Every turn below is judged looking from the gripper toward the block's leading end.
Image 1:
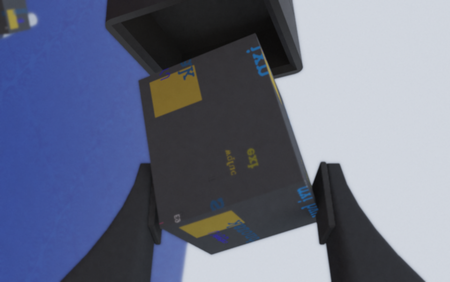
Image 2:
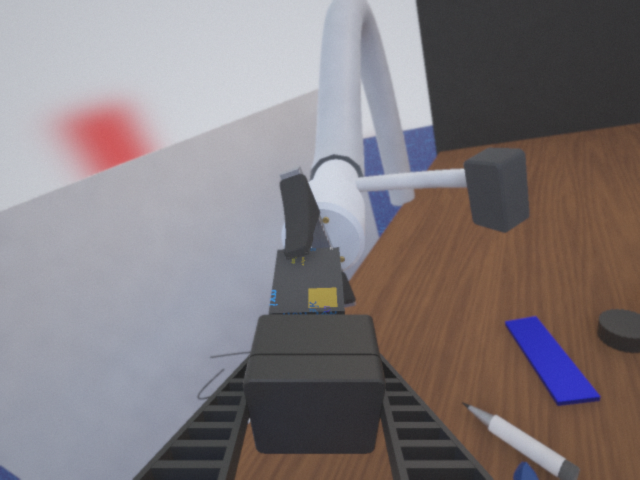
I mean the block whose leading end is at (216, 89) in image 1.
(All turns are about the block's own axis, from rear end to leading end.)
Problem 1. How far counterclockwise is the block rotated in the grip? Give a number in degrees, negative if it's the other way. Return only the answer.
19
